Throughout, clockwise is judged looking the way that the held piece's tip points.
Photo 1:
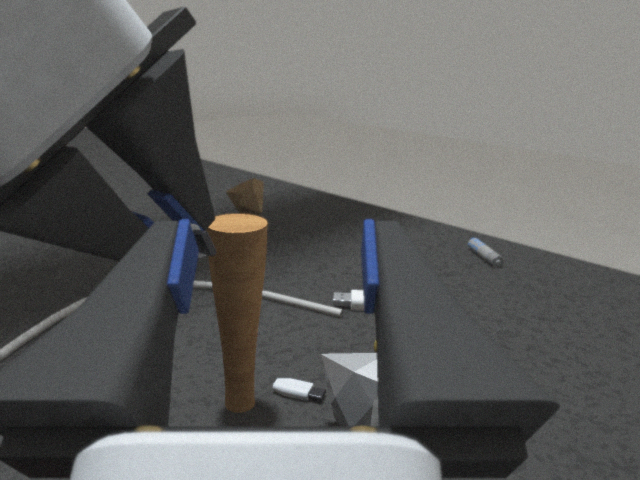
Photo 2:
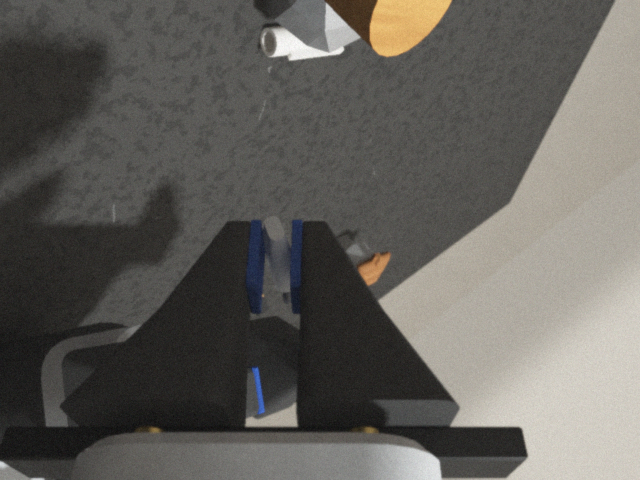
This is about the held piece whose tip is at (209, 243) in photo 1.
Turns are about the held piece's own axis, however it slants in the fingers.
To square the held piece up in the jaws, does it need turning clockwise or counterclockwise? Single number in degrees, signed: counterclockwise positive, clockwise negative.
-19

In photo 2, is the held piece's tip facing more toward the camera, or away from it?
Away
